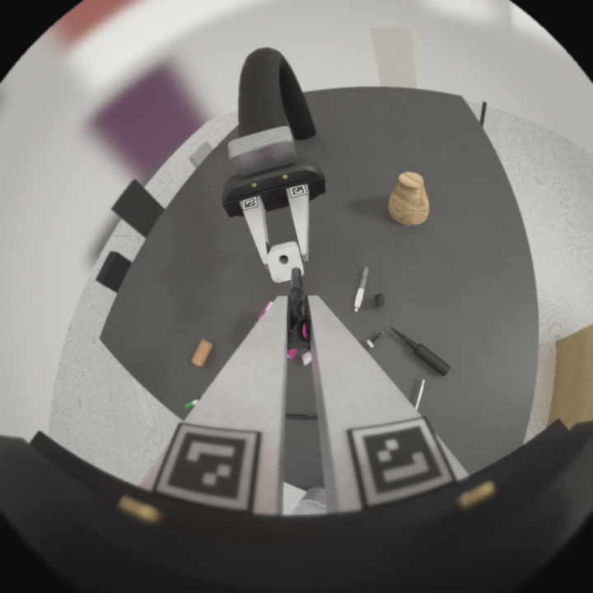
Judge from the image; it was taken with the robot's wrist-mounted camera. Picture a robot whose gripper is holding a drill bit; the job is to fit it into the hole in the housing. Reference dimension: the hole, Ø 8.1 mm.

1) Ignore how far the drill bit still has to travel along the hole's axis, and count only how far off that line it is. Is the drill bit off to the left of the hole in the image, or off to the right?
It's off to the right.
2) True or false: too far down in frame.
True
